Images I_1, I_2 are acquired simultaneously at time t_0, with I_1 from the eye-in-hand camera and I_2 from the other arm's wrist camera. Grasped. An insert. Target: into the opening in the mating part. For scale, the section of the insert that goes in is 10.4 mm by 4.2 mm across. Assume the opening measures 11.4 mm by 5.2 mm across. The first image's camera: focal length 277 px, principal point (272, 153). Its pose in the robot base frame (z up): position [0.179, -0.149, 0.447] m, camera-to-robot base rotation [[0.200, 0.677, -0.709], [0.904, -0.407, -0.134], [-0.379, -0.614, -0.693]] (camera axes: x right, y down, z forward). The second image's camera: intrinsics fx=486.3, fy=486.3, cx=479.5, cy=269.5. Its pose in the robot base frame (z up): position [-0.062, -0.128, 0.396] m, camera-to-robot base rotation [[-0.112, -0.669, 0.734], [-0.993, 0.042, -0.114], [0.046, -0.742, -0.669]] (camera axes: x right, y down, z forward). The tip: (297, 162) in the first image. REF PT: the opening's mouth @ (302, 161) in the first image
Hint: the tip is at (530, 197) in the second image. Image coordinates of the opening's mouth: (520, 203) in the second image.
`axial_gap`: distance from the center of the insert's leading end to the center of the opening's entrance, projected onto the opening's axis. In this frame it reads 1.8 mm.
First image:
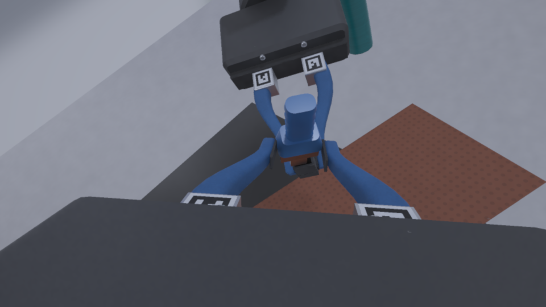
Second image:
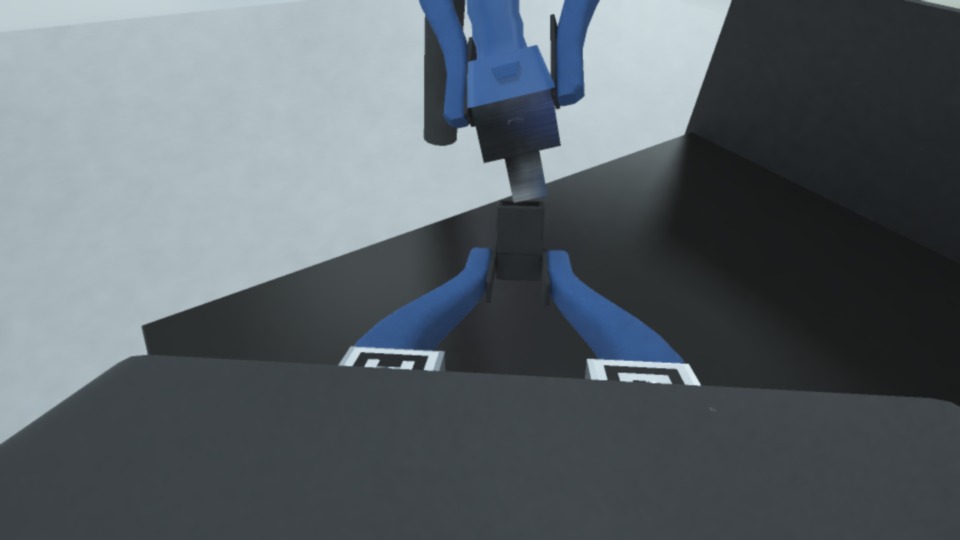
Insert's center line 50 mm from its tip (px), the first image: (299, 123)
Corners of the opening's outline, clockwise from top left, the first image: (293, 159), (310, 155), (311, 163), (294, 166)
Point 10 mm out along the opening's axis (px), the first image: (299, 156)
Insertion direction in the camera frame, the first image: [0.29, 0.35, 0.89]
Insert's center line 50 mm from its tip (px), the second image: (495, 18)
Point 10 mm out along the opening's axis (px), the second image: (522, 170)
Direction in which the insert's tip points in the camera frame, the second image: [0.22, 0.90, 0.36]
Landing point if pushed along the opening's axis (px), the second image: (529, 203)
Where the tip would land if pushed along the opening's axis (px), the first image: (298, 163)

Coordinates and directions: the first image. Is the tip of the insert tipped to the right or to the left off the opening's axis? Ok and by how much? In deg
Left, 13°

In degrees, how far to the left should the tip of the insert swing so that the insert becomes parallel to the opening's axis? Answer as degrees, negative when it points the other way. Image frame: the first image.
-13

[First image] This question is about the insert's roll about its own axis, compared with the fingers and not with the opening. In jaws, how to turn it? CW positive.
+15°

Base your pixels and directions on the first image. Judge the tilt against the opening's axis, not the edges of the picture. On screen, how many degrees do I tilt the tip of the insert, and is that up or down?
2°, up

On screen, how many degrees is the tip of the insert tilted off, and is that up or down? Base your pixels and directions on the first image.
2°, down

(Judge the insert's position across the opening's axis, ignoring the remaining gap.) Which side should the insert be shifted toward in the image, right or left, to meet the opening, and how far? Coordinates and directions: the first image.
Right, 3 mm

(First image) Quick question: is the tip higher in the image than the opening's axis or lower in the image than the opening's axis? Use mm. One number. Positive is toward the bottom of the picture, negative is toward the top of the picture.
1

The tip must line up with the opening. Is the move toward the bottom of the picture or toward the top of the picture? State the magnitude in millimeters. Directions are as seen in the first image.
Up, 1 mm
